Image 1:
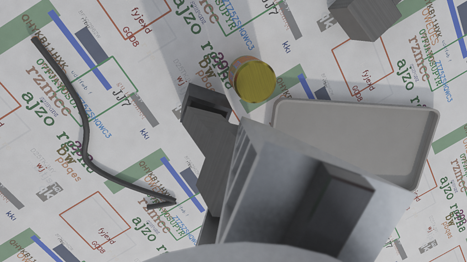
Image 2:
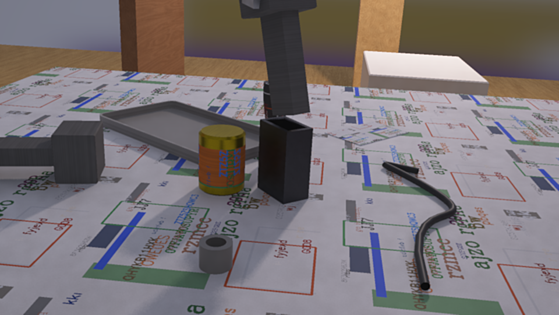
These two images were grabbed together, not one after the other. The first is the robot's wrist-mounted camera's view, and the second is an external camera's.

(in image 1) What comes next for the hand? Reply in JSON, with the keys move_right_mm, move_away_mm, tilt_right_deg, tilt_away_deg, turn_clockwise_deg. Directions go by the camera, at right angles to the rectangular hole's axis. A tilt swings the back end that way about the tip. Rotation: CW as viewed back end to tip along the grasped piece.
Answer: {"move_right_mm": 4.4, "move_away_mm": 0.5, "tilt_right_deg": -14, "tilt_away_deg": -4, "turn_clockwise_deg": 0}
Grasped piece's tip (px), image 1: [201, 119]
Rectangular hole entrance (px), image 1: [206, 115]
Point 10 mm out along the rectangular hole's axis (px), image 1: [206, 119]
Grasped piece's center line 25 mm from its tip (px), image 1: [210, 129]
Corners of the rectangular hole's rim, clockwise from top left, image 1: [191, 101], [226, 112], [220, 129], [185, 119]
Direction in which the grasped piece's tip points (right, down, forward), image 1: [-0.37, -0.35, 0.86]
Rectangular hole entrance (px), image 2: [286, 123]
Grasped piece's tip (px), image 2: [291, 113]
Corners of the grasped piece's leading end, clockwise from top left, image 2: [272, 115], [288, 112], [310, 112], [293, 115]
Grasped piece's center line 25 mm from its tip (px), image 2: [287, 82]
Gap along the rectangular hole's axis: 9.0 mm
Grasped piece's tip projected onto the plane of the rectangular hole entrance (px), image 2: [290, 124]
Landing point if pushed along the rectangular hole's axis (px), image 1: [201, 116]

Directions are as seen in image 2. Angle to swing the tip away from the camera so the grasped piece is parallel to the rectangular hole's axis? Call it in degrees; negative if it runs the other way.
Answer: 10.6
